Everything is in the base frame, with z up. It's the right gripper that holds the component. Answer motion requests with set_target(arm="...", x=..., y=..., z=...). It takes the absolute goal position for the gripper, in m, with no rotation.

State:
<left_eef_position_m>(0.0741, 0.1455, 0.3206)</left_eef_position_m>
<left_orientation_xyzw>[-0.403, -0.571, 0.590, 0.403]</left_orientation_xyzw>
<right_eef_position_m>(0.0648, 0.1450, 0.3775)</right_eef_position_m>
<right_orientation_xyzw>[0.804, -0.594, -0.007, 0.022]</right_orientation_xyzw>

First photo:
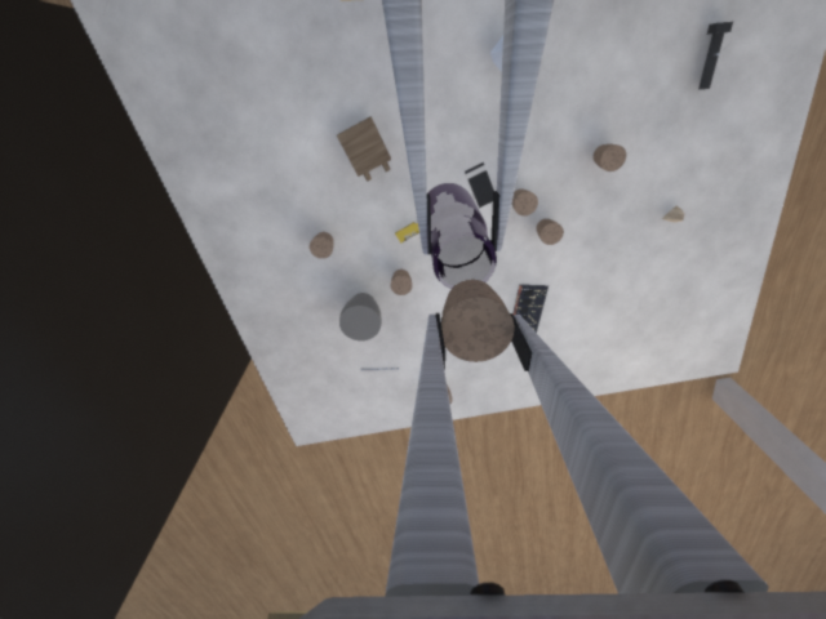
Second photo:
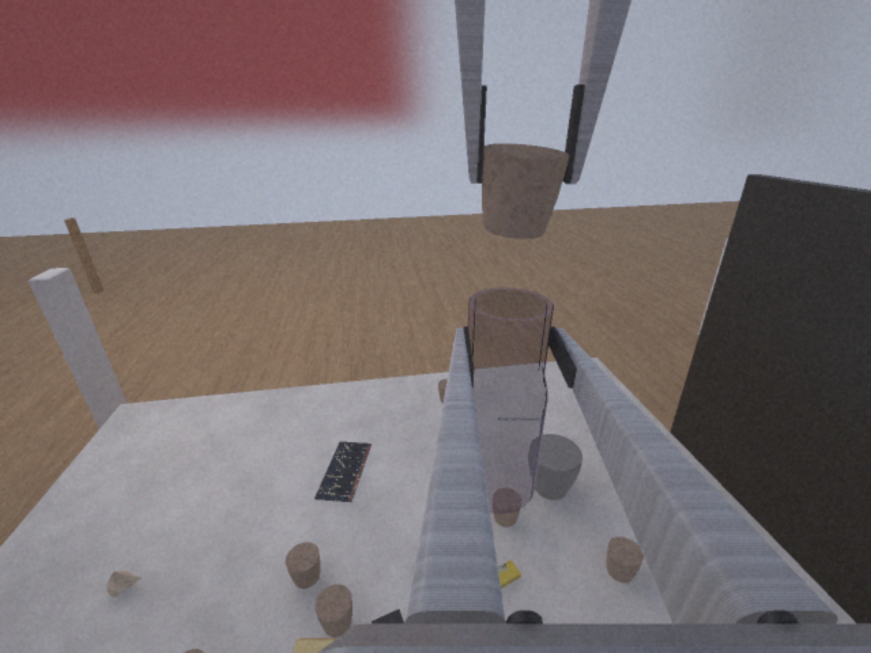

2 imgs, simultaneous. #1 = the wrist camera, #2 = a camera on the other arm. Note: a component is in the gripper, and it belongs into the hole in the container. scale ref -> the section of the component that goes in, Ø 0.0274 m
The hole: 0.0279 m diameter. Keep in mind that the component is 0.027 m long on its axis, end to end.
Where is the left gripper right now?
(0.0741, 0.1455, 0.3206)
